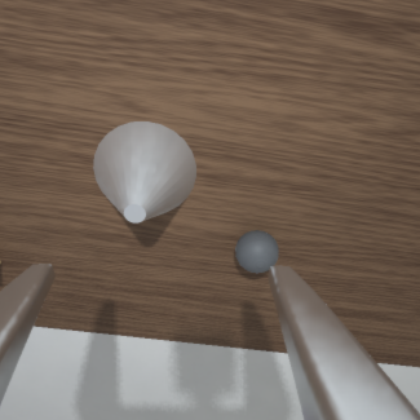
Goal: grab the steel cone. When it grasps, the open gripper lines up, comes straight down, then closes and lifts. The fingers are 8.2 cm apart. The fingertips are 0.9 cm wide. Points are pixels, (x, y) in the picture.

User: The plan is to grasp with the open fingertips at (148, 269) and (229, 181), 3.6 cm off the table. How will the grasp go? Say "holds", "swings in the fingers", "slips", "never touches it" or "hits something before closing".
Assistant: never touches it
